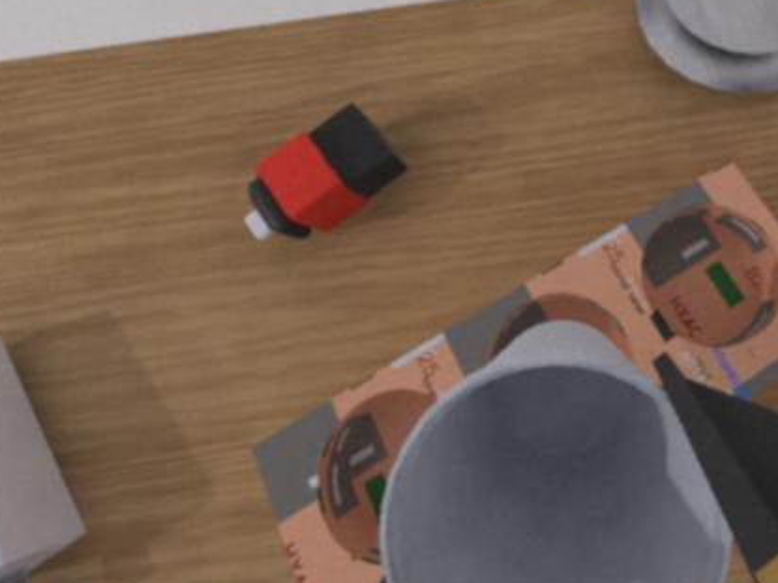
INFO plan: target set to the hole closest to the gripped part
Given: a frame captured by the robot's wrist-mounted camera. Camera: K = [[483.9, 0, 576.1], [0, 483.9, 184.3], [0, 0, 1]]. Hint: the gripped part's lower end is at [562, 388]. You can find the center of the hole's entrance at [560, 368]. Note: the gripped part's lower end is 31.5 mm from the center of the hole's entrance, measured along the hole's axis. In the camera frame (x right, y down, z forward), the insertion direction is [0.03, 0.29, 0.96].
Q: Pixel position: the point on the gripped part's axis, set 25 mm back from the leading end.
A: [560, 431]
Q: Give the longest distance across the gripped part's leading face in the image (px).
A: 136
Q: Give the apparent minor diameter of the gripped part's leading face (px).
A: 134
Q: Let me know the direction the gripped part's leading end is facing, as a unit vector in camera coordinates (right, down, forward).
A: [-0.01, 0.01, 1.00]
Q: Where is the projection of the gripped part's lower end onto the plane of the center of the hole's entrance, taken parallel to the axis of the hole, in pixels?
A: [567, 378]
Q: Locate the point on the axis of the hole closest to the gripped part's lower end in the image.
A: [554, 375]
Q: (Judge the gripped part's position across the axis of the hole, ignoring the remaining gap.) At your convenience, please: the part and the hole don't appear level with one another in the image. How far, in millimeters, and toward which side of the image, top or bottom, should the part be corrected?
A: Toward the top, 3.3 mm
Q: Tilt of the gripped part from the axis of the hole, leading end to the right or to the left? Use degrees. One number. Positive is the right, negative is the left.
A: -2.5
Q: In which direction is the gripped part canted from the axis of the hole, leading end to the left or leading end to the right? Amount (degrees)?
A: 2.5° left
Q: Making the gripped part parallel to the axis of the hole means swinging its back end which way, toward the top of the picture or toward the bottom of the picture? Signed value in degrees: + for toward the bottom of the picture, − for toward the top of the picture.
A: -16.4
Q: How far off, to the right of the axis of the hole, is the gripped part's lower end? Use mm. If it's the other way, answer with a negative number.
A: 2.4
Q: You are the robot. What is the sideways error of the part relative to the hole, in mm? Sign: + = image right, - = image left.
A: +2.4 mm
